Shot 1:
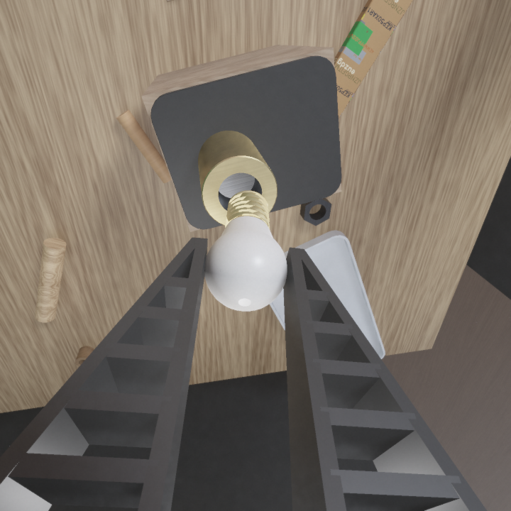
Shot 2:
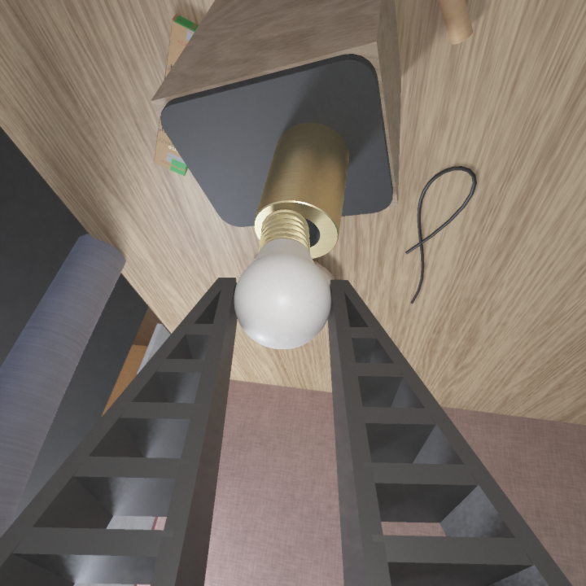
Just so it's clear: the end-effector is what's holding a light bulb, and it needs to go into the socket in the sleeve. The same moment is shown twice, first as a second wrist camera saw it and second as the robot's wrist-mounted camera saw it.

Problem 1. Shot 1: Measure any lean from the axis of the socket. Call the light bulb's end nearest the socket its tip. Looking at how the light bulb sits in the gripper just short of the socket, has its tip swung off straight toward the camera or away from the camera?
Its tip has swung 8.2° toward the camera.
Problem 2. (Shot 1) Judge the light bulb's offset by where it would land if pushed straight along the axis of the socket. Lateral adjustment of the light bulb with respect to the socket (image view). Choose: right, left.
Left
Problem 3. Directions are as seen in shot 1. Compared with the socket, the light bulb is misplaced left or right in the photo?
Right
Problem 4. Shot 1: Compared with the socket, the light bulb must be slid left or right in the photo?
Left
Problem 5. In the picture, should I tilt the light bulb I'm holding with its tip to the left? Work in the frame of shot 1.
Yes
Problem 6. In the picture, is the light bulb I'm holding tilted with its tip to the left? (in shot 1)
No
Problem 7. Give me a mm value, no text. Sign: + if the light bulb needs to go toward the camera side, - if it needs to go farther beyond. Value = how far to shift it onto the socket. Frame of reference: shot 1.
5.3
